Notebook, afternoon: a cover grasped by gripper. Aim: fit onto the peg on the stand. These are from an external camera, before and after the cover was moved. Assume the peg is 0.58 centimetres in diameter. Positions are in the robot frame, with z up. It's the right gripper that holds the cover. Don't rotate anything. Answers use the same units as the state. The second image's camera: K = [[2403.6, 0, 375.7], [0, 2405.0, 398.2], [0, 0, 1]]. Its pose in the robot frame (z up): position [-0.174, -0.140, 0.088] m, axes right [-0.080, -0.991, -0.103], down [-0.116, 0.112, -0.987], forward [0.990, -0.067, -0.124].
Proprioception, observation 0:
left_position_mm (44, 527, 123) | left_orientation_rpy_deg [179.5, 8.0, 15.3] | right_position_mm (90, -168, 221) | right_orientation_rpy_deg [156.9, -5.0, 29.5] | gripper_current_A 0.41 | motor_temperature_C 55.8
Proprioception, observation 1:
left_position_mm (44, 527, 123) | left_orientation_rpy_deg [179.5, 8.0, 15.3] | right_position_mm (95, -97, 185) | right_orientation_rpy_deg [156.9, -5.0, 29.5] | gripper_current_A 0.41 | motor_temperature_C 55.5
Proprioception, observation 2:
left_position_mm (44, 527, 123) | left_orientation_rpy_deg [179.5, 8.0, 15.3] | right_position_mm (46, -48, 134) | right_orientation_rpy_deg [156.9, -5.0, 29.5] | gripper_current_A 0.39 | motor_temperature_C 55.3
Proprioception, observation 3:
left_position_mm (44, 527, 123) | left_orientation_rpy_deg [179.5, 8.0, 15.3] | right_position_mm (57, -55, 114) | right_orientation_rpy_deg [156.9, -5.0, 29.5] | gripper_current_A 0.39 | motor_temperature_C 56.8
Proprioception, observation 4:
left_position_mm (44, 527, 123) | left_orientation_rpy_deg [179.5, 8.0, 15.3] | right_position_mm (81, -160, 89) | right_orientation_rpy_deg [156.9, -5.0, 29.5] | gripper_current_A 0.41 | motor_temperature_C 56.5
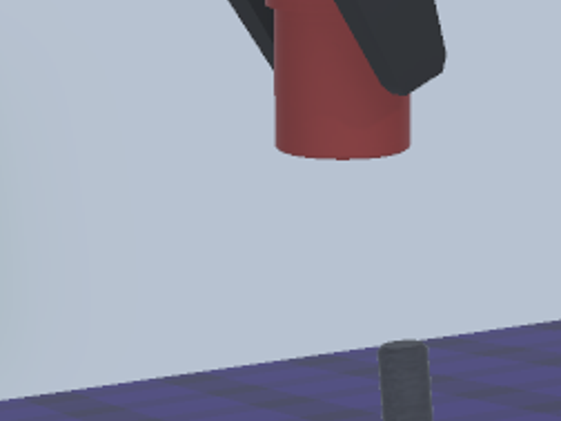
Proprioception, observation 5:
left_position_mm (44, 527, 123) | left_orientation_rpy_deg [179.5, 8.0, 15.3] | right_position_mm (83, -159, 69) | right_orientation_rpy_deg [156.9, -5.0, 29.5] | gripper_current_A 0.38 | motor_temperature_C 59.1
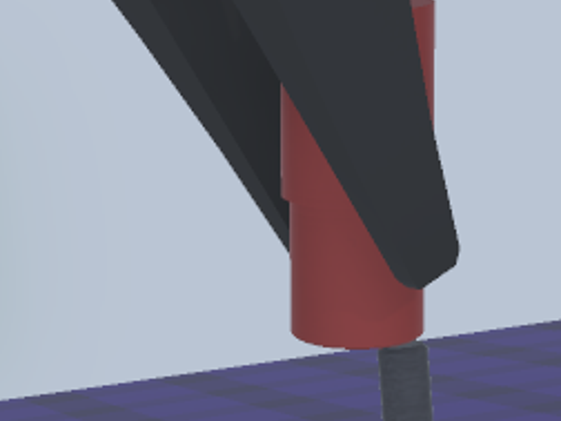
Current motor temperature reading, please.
59.1 C

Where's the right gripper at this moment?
(83, -159, 69)
